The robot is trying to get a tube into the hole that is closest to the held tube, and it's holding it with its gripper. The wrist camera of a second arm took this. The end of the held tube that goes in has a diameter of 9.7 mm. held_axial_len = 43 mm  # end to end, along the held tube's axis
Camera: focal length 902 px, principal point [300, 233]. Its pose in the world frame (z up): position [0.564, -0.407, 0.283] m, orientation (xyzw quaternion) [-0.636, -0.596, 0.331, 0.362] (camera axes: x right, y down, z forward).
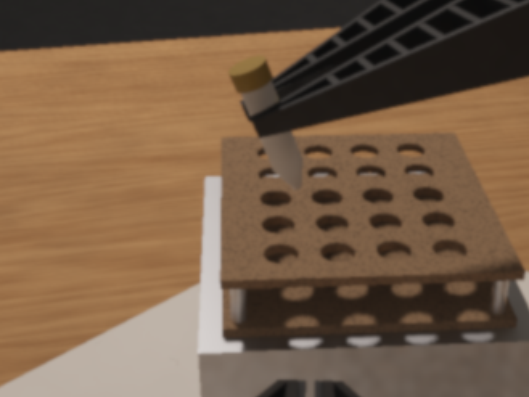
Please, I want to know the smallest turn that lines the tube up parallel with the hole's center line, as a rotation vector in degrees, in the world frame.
[-21, 1, 0]
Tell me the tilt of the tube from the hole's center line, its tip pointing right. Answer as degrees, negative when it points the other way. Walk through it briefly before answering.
Tip at [298, 188]
30 mm back along its center line: [262, 103]
If it were straight, that would be at [299, 98]
The difference has a component of 36.1 px left
At about 3.41 px/mm, that's 36.1 / 3.41 = 10.6 mm
Its top leans asin(10.6 / 30) = 21° that way, so its tip points right
Answer: 21
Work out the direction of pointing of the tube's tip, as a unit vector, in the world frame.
[0.02, 0.35, -0.94]
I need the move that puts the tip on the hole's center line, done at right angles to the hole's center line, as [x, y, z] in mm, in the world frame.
[-0.7, -5.1, 0.0]
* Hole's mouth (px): [281, 253]
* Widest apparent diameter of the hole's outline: 35 px
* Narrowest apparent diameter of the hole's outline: 19 px
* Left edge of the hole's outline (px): [263, 253]
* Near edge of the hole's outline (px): [281, 263]
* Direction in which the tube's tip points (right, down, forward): [0.34, 0.80, 0.49]
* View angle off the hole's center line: 57°
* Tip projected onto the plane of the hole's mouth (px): [297, 254]
